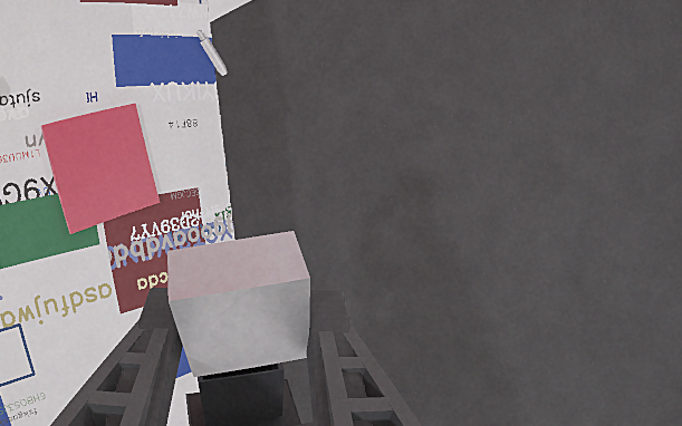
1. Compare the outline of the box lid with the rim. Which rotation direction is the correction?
Counterclockwise
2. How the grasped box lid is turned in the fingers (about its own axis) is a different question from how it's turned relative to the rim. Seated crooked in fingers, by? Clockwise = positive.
-10.1°
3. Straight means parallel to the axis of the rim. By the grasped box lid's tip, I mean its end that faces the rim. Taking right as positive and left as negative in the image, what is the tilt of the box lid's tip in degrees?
3.9°
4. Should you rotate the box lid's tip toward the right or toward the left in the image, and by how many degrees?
Toward the left, 3.9°
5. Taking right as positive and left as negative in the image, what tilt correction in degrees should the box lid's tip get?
-3.9°
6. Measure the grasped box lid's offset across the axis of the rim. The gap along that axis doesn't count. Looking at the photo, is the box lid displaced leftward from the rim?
No
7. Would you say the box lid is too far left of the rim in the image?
No
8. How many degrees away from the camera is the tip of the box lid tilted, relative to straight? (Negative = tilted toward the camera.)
7.9°
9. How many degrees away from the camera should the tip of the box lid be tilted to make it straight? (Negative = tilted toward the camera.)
-7.9°
